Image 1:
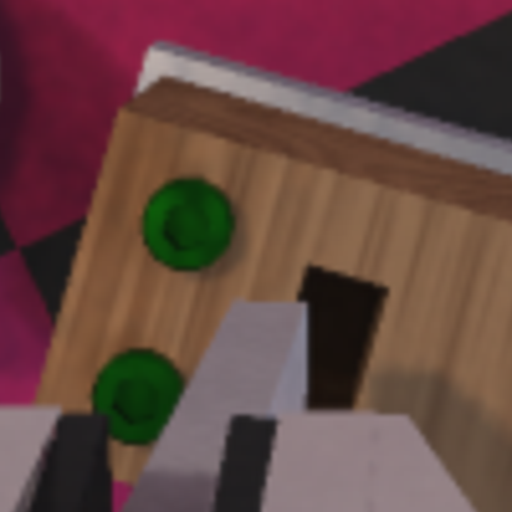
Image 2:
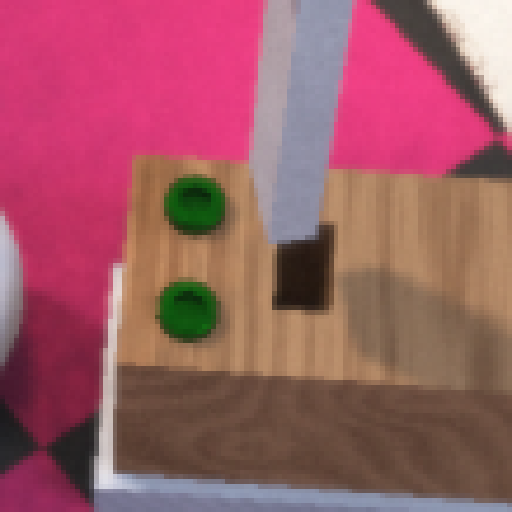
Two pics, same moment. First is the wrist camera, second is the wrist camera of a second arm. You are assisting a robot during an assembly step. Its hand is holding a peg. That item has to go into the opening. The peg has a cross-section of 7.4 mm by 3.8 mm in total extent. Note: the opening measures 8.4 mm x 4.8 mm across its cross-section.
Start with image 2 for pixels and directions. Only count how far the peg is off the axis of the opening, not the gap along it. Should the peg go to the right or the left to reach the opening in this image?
The right
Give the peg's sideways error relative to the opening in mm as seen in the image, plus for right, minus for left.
-2.6 mm
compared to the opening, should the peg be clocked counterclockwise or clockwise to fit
clockwise
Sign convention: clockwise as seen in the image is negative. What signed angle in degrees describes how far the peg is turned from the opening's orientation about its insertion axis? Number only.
15
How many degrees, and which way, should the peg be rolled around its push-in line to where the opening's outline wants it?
15° clockwise.
